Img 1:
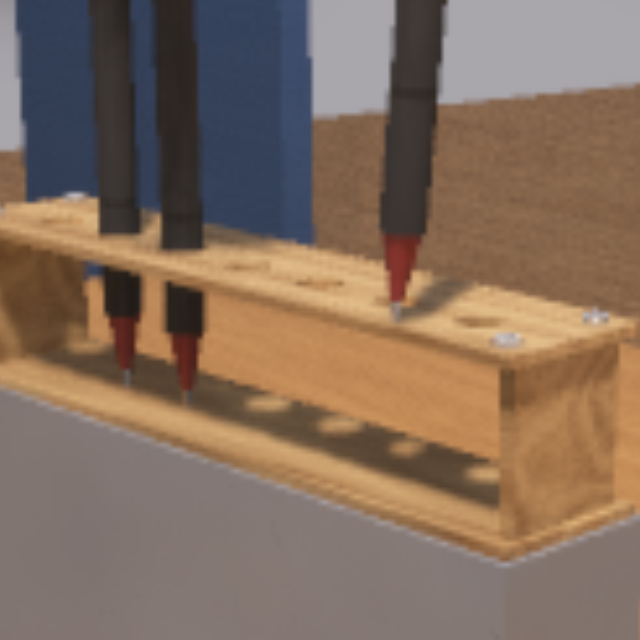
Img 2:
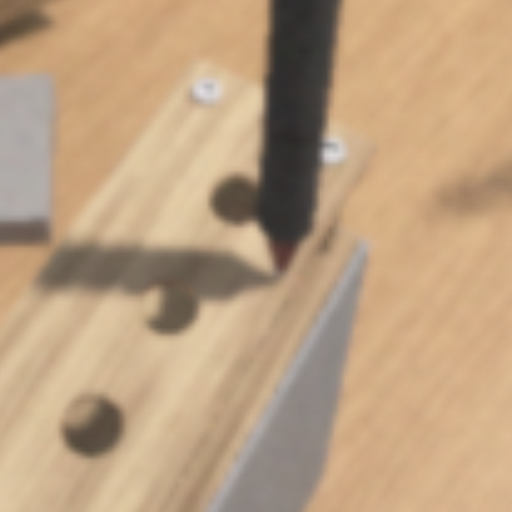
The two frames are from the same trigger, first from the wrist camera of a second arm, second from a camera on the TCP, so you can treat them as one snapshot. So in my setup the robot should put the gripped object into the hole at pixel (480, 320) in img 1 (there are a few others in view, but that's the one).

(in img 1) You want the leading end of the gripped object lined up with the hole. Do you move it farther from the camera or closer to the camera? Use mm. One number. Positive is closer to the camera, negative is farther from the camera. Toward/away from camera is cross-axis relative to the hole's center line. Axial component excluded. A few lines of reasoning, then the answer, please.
Img 1: leading end at [395, 322], hole at [480, 320]
Img 2: leading end at [280, 279], hole at [237, 198]
Let g be the gap along the axis, d the offset away from img 1's camera, and s the offset to the right in img 1
s ≈ -14.2 mm
In img 1 it looks -0.5 mm out along the axis: 0.97 g + 0.24 d + 0.01 s = -0.5
In img 2 it looks 6.4 mm across the axis (right is positive): -0.96 d - 0.29 s = 6.4
Solving: g = 0.2 mm, d = -2.4 mm
So: -2.4
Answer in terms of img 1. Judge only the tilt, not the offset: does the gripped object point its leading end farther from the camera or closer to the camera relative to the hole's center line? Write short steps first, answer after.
If it were straight, the gripped object would be seen about 76° from end-on
It's seen about 74° from end-on
Its rear end leans 76 - 74 = 2° closer to the camera, so its leading end points farther from the camera
So: Farther
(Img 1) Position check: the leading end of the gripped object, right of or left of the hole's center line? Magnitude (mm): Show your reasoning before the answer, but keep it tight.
Leading end at [395, 322], hole at [480, 320]
Gap along the axis ≈ 0.2 mm
Pushed straight in, it lands at [395, 323]
Its miss has a component of 85.2 px left
Scale that way ≈ 5.99 px/mm
Offset = 85.2 / 5.99 = 14.2 mm
So: Left, 14.2 mm
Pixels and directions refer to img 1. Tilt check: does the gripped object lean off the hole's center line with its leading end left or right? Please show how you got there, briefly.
Leading end at [395, 322]
30 mm back along its center line: [409, 144]
If it were straight, that would be at [394, 142]
The difference has a component of 15.2 px right
At about 6.18 px/mm, that's 15.2 / 6.18 = 2.5 mm
Its rear end leans asin(2.5 / 30) = 5° that way, so its leading end points left
So: Left
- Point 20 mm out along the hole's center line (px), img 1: [481, 202]
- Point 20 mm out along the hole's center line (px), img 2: [239, 128]
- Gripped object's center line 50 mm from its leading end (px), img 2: [300, 57]
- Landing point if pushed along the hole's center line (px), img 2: [280, 280]
